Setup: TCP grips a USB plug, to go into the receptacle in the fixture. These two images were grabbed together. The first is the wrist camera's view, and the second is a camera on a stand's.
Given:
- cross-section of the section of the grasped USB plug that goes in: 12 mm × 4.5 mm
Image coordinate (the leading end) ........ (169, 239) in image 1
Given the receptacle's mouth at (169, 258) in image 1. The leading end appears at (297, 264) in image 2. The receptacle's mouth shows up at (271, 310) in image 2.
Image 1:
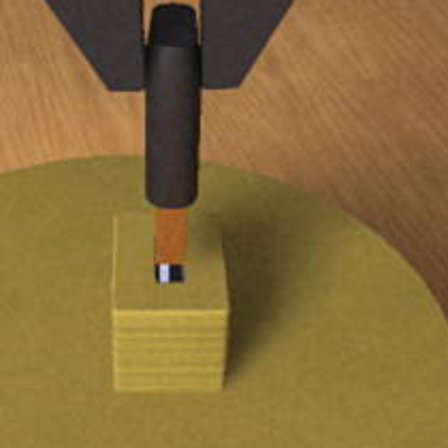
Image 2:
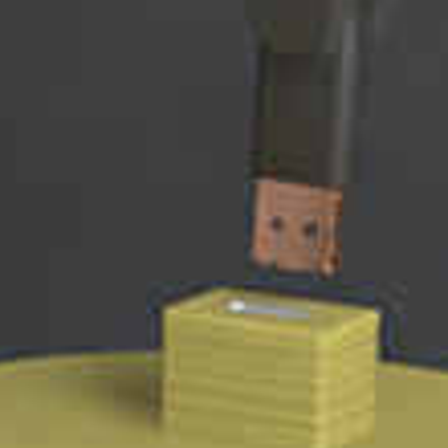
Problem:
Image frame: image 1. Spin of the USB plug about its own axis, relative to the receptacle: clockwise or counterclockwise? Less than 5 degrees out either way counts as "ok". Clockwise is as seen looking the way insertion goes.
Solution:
ok

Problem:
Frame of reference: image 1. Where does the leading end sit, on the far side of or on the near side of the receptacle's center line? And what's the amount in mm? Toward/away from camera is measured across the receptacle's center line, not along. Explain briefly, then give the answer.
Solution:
Image 1: leading end at (169, 239), receptacle at (169, 258)
Image 2: leading end at (297, 264), receptacle at (271, 310)
Let g be the gap along the axis, d the offset away from image 1's camera, and s the offset to the right in image 1
s ≈ 0.0 mm
In image 1 it looks 2.9 mm out along the axis: 0.77 g + 0.64 d = 2.9
In image 2 it looks 3.4 mm across the axis (right is positive): -0.89 d + 0.47 s = 3.4
Solving: g = 6.9 mm, d = -3.8 mm
Answer: near side, 3.8 mm

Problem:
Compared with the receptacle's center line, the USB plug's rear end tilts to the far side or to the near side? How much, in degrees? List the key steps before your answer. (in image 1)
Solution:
Leading end at (169, 239)
30 mm back along its center line: (172, 77)
If it were straight, that would be at (173, 73)
The difference has a component of 3.9 px to the near side
At about 3.5 px/mm, that's 3.9 / 3.5 = 1.1 mm
Its rear end leans asin(1.1 / 30) = 2° that way, so its leading end points to the far side
Answer: near side, 2 degrees

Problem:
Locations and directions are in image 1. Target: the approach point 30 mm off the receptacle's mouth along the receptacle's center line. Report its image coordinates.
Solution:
(172, 101)

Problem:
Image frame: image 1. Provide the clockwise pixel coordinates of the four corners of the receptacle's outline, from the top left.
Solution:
(154, 234), (182, 234), (185, 282), (155, 283)

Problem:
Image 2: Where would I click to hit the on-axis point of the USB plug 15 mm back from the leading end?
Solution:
(305, 159)

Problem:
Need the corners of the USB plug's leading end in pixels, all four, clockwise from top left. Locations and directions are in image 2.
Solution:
(252, 260), (266, 255), (342, 269), (328, 274)

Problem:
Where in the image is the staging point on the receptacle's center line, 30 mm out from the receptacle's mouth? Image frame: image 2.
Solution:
(279, 97)

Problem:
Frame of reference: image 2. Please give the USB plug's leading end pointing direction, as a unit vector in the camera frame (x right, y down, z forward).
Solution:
[-0.07, 0.94, 0.34]

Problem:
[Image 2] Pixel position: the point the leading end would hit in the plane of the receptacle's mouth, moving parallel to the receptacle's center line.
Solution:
(295, 313)

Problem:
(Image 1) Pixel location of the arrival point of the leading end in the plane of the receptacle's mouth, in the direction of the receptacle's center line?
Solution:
(169, 273)
